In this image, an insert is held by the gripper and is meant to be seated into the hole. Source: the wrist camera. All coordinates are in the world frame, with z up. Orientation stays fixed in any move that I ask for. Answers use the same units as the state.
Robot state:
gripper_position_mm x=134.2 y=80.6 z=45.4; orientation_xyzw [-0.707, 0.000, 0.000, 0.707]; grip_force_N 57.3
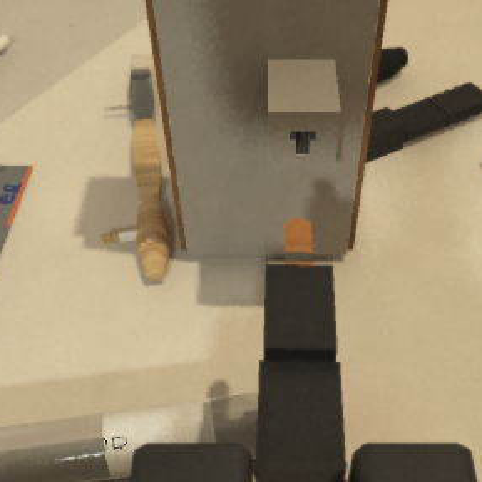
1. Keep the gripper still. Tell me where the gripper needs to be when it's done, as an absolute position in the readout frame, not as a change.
x=134.2 y=80.6 z=45.4
